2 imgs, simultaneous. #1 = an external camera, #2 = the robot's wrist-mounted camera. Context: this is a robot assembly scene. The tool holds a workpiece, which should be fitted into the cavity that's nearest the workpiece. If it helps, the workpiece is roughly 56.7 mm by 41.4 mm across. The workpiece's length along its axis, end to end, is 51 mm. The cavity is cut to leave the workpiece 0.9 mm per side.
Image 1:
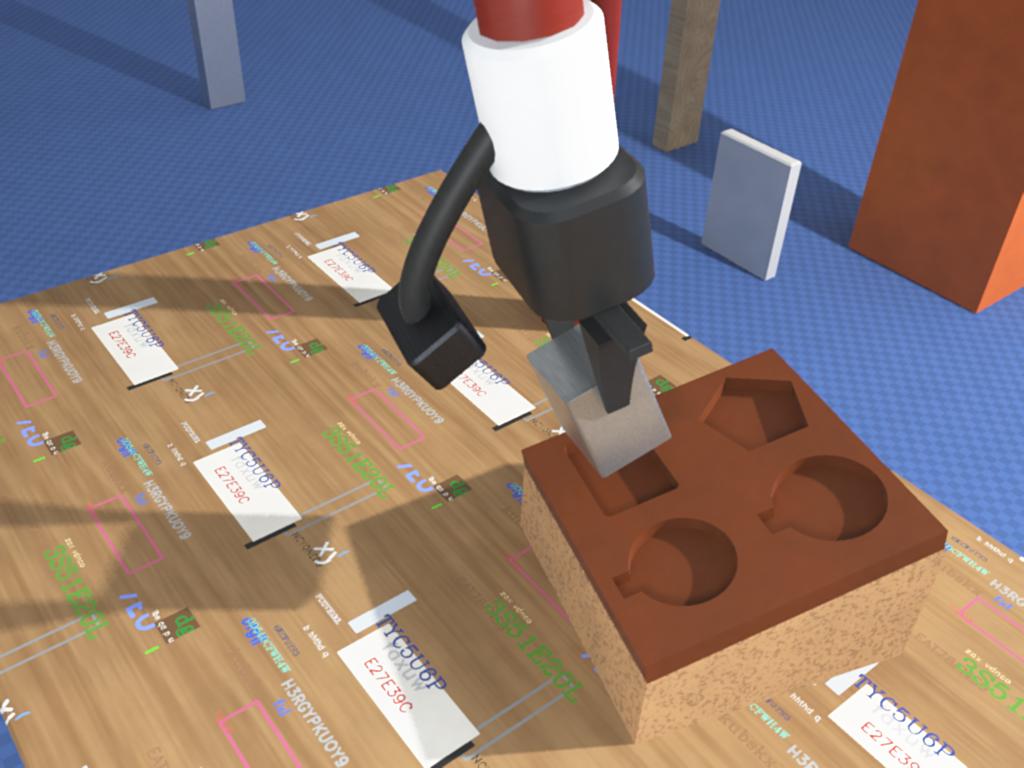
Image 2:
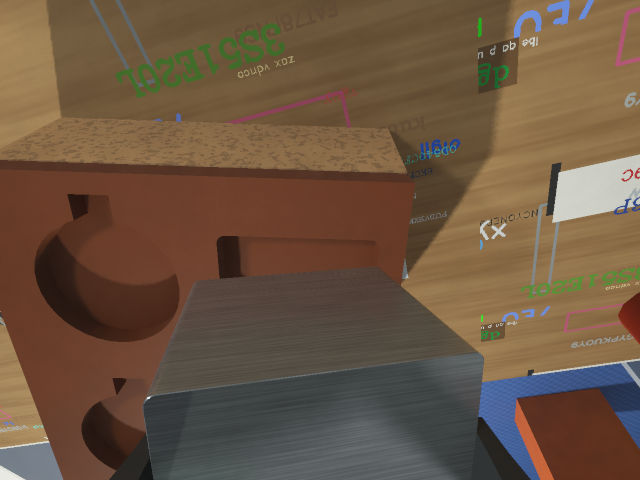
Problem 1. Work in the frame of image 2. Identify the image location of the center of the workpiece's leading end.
[293, 336]

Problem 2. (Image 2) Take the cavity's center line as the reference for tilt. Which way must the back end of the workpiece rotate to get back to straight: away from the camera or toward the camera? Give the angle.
Away from the camera, 11°

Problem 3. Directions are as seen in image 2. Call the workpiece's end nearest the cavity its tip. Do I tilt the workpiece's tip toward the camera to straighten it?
Yes.

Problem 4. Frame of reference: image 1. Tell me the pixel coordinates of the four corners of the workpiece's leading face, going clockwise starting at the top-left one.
[560, 426], [625, 388], [672, 437], [602, 479]

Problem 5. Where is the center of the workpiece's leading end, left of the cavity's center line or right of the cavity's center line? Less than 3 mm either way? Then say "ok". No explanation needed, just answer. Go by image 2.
ok

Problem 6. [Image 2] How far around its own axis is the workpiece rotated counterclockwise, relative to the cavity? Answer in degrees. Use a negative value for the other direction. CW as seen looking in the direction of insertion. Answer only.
2

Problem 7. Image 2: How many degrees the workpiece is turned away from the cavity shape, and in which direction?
2° counterclockwise

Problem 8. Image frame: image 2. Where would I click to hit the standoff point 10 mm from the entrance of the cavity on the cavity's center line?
[296, 305]

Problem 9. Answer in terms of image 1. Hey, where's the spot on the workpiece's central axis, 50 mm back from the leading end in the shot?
[581, 359]

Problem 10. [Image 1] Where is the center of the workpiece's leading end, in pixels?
[614, 431]

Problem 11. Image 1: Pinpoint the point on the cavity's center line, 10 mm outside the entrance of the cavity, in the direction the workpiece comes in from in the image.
[617, 453]

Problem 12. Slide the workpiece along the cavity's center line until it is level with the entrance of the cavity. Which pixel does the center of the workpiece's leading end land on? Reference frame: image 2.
[298, 291]

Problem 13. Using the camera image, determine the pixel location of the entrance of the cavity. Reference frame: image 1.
[619, 466]

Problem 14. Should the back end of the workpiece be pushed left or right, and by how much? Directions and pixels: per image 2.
Left, 10°

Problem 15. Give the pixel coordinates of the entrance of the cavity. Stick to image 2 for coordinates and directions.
[297, 290]

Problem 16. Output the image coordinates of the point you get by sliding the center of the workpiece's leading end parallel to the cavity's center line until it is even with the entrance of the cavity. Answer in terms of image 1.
[619, 465]

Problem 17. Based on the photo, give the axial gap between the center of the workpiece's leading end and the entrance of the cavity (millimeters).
27 mm

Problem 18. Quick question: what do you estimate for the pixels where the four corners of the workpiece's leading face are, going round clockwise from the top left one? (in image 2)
[191, 280], [381, 265], [378, 382], [204, 407]
